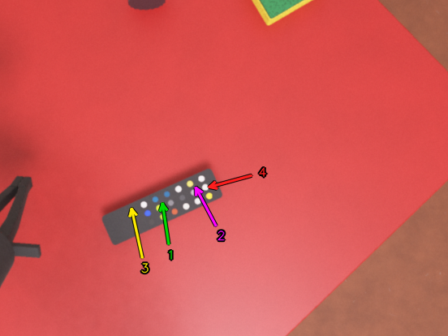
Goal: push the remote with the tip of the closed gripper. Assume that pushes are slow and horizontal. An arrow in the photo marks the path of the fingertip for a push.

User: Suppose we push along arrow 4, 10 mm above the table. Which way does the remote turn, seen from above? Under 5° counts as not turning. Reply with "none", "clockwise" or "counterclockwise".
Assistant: none
